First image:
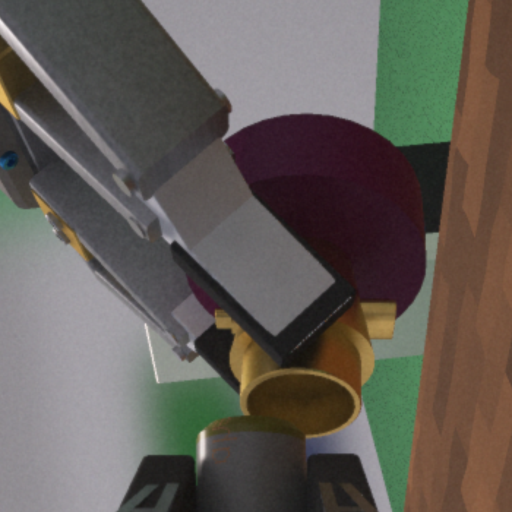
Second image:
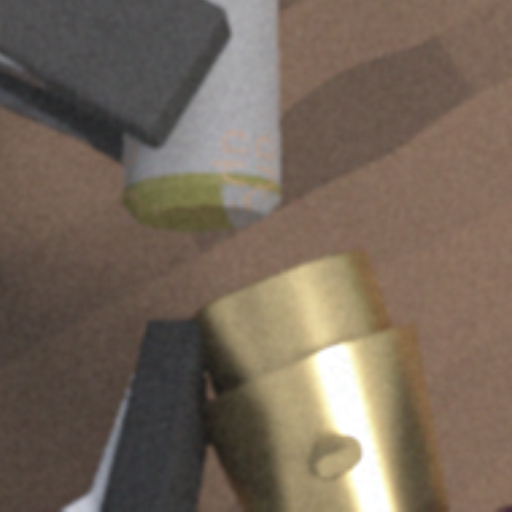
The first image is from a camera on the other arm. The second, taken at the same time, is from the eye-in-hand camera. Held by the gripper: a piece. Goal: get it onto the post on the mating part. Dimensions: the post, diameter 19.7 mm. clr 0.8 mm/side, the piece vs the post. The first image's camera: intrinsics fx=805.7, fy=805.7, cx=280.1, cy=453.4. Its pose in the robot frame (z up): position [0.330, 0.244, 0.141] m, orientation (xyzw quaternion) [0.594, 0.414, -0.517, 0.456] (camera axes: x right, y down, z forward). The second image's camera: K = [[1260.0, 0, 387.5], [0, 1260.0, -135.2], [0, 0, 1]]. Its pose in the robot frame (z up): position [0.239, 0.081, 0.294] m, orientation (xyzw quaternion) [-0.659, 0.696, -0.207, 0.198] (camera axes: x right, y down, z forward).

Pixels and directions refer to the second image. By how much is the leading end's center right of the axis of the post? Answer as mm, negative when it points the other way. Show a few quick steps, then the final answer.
Leading end at (280, 283), post at (201, 218)
Gap along the axis ≈ 6.9 mm
Pushed straight on, it lands at (279, 229)
Its miss has a component of 78.1 px right
Scale that way ≈ 7.87 px/mm
Offset = 78.1 / 7.87 = 9.9 mm
Answer: 9.9

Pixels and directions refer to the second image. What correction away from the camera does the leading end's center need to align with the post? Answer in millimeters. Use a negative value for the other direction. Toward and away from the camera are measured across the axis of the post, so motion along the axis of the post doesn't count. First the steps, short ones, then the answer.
The second image: leading end at (280, 283), post at (201, 218)
The first image: leading end at (300, 406), post at (251, 427)
Let g be the gap along the axis, d the offset away from the second image's camera, and s the offset to the right in the second image
s ≈ 9.9 mm
In the second image it looks 8.3 mm out along the axis: 0.98 g + 0.2 d - 0.01 s = 8.3
In the first image it looks 9.6 mm across the axis (right is positive): 0.99 d + 0.11 s = 9.6
Solving: g = 6.8 mm, d = 8.6 mm
Answer: -8.6

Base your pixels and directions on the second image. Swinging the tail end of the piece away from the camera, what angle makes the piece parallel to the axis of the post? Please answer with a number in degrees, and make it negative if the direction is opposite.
-1

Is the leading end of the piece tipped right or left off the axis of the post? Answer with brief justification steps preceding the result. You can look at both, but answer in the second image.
Leading end at (280, 283)
20 mm back along its center line: (331, 443)
If it were straight, that would be at (283, 454)
The difference has a component of 48.8 px right
At about 8.18 px/mm, that's 48.8 / 8.18 = 6.0 mm
Its tail end leans asin(6.0 / 20) = 17° that way, so its leading end points left
Answer: Left

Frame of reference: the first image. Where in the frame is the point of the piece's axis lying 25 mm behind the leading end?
(303, 308)

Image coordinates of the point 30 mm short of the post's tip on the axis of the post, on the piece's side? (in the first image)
(251, 276)

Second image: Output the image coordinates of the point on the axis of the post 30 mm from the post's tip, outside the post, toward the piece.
(198, 486)

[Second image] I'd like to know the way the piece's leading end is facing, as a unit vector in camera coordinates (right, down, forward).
[-0.35, -0.86, 0.37]

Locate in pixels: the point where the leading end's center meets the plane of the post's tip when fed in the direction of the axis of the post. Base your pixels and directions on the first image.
(301, 440)

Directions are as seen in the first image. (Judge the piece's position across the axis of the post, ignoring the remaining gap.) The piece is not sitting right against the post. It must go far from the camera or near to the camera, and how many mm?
Near to the camera, by 9.2 mm.

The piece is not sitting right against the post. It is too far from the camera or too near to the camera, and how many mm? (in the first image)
Too far from the camera, by 9.2 mm.
